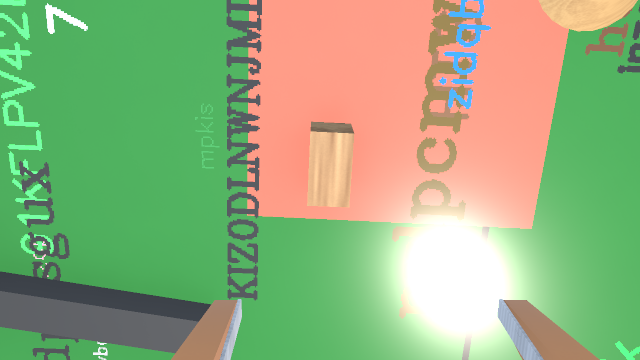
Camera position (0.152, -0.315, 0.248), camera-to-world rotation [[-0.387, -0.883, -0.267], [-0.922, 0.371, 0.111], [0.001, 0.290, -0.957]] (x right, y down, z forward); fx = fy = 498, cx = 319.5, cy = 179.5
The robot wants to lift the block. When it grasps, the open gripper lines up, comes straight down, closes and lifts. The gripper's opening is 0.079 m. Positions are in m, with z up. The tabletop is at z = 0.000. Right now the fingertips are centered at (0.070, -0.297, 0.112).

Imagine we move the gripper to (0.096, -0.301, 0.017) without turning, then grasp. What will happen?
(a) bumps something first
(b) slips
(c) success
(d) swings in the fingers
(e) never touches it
c
